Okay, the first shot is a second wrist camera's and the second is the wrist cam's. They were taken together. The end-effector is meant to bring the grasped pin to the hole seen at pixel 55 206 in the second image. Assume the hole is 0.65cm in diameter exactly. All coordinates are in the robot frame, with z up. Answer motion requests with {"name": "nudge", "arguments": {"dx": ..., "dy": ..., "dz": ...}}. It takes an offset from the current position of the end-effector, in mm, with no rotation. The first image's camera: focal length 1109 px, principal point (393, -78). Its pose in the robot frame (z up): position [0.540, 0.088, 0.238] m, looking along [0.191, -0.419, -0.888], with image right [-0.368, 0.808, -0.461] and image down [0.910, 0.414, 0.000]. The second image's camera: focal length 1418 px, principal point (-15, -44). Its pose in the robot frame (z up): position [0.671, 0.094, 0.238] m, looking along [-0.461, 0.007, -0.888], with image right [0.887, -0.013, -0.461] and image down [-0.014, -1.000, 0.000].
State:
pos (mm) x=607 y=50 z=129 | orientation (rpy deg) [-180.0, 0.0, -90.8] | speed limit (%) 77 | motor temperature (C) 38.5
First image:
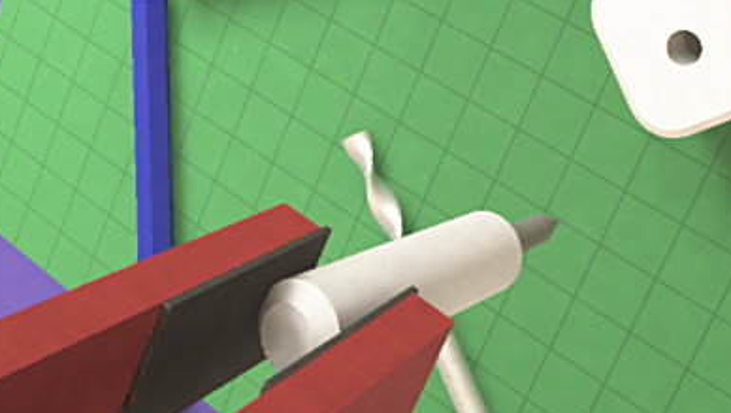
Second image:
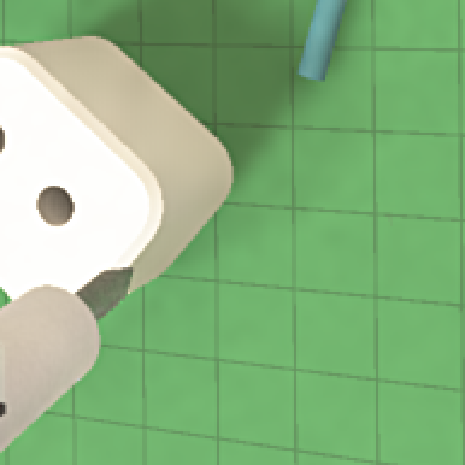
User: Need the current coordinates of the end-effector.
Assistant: x=607 y=50 z=129

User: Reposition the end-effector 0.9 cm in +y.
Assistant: {"name": "nudge", "arguments": {"dx": 0, "dy": 9, "dz": 0}}

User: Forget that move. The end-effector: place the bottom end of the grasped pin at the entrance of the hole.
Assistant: {"name": "nudge", "arguments": {"dx": -26, "dy": 1, "dz": -35}}

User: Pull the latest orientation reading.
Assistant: [-180.0, 0.0, -90.8]
